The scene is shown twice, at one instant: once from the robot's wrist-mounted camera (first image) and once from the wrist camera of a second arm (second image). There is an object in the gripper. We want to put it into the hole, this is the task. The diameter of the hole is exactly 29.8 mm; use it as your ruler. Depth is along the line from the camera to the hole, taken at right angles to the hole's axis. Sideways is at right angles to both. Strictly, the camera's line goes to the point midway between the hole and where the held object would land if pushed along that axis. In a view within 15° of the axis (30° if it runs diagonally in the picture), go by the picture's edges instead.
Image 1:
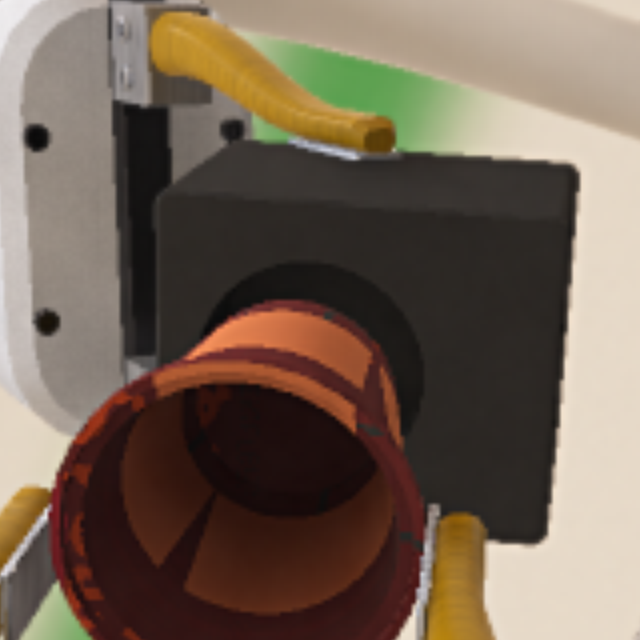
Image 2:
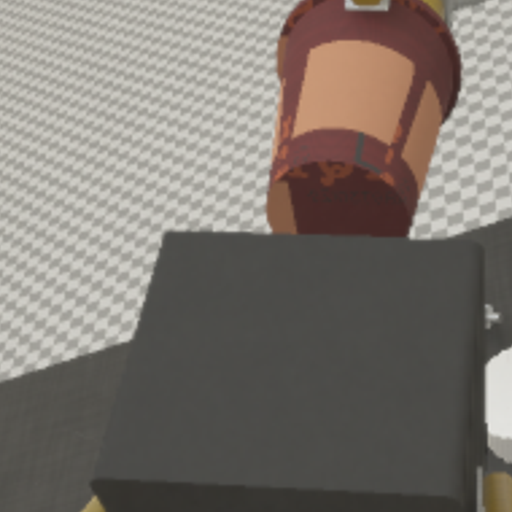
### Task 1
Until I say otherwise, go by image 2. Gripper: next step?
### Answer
Tilt the object's tail end 3.5° towards the camera, pivoting on its tip. Move the object 4 mm right and 3 mm towards the camera. Then slide it straight in.
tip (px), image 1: [293, 401]
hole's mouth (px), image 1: [310, 375]
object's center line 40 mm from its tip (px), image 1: [239, 537]
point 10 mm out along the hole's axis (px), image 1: [295, 398]
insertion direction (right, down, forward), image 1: [0.11, -0.36, 0.93]
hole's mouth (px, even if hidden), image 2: [343, 329]
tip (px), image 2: [337, 219]
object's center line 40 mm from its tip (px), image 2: [368, 72]
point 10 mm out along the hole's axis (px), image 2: [352, 279]
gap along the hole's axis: 25 mm
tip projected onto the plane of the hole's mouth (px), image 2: [316, 338]
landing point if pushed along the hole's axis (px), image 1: [328, 342]

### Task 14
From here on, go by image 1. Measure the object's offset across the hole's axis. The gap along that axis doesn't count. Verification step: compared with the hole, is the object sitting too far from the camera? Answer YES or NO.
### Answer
NO

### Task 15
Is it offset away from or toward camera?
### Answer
Toward
